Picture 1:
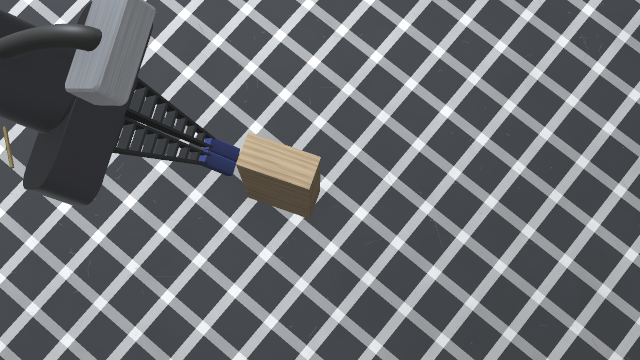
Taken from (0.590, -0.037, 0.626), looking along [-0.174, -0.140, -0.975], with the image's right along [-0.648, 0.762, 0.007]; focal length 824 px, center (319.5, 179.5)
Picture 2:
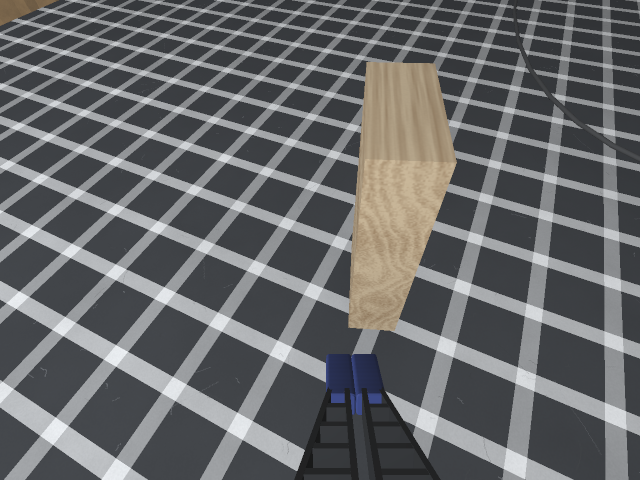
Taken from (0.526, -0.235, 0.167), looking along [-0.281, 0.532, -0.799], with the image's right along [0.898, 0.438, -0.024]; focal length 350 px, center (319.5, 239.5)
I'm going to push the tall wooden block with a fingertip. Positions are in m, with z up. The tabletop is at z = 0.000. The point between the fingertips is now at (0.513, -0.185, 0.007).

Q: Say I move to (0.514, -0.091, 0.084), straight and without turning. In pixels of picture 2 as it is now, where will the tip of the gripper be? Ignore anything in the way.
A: (451, 101)

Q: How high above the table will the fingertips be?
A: 0.084 m

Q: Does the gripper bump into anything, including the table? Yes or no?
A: Yes
